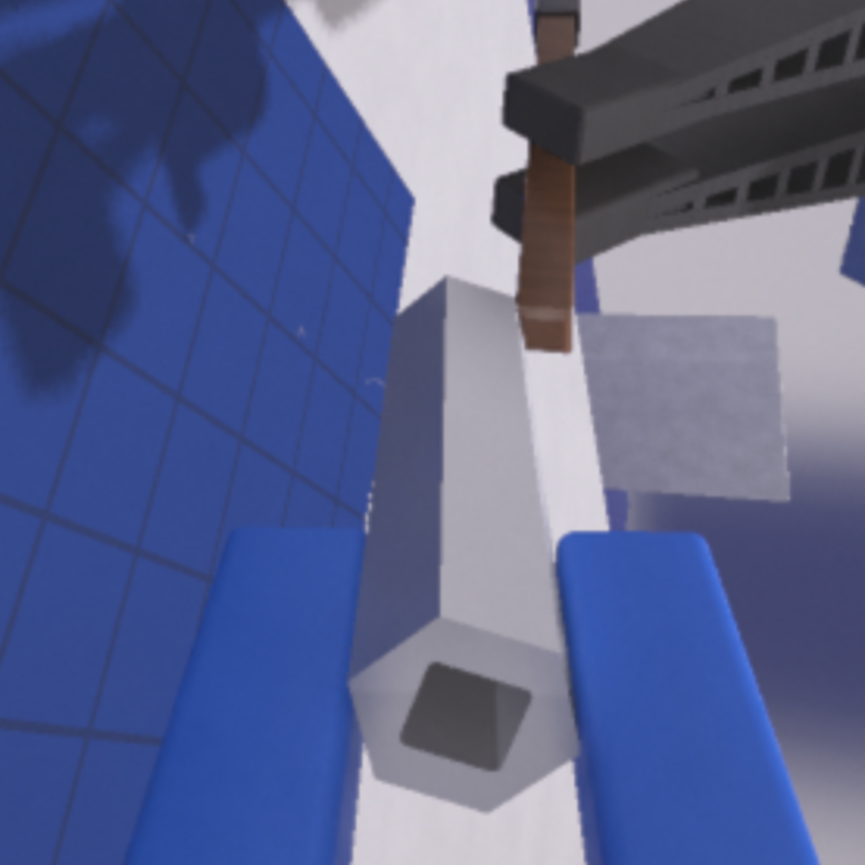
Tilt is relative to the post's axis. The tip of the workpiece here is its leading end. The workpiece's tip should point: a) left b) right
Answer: b

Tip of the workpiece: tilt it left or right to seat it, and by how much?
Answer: Right by 5°

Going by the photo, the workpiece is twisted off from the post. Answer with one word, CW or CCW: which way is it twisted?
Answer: CW

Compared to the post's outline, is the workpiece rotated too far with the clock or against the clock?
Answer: with

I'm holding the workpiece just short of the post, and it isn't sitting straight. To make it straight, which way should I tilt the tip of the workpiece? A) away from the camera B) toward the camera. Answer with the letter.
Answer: B

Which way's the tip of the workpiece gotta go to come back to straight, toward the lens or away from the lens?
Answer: Toward

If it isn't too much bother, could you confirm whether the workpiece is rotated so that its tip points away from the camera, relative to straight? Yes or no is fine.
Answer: Yes

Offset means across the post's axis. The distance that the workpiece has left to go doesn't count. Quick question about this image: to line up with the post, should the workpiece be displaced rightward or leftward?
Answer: It should be displaced rightward.

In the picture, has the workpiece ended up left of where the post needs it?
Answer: Yes

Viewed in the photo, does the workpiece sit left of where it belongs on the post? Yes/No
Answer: Yes
